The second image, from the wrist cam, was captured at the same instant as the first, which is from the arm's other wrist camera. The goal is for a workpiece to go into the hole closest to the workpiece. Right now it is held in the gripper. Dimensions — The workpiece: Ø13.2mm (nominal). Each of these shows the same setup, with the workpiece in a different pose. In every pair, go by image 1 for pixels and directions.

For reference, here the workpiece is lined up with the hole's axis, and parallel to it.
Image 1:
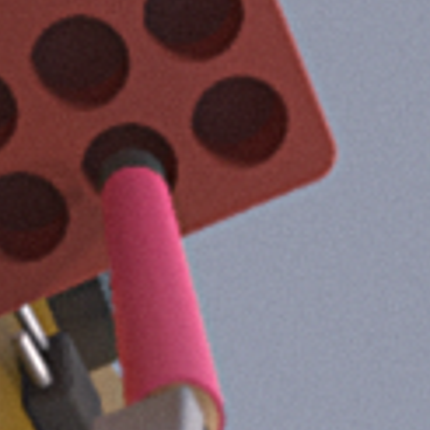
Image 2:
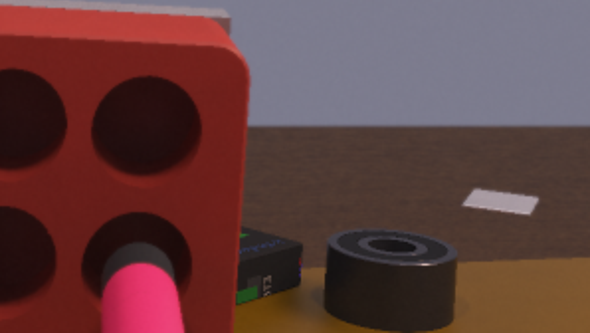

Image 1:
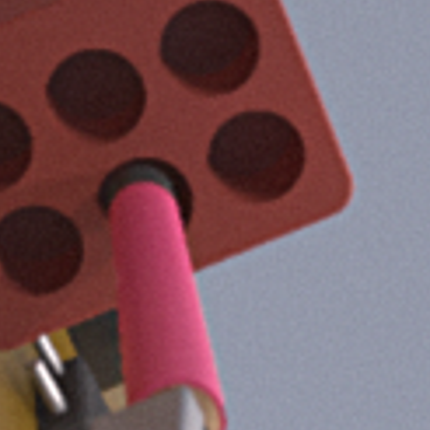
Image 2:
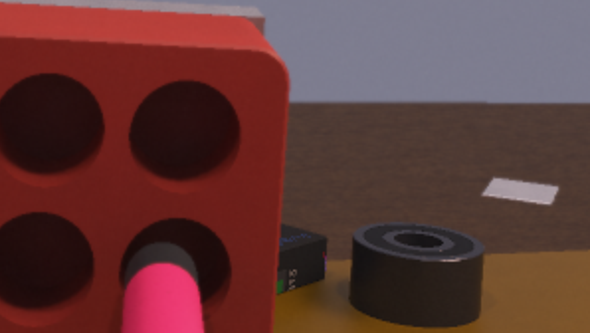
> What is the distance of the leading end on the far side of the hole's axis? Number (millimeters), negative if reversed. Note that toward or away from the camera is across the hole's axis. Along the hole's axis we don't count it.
-2.7
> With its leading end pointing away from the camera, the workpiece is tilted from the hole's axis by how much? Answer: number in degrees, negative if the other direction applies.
2.1
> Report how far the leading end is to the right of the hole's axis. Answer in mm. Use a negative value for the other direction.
-0.7
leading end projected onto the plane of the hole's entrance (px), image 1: (139, 192)
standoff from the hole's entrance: 2.0 mm
